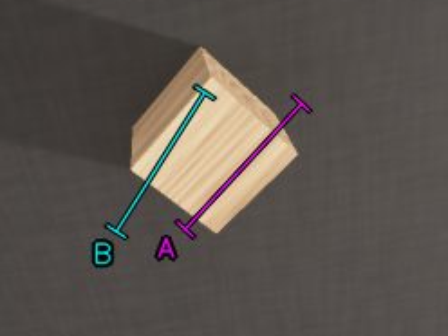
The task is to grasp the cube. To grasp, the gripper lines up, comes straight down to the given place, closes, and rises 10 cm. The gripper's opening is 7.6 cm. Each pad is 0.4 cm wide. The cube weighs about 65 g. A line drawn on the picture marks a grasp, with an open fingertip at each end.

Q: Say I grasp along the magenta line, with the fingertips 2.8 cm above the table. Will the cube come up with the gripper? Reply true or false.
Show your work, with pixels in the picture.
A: Open fingertips: (185, 229) and (301, 103)
Way in: clear.
The fingers overlap it by 1.9 cm from their tips.
Width at the pads: 4.7 cm
Once gripped, the pads press on it head-on.
Weight: about 65 g
Center of mass: (208, 139), 1.9 cm horizontally from the middle of where it's gripped
The pads can hold that.
Answer: true
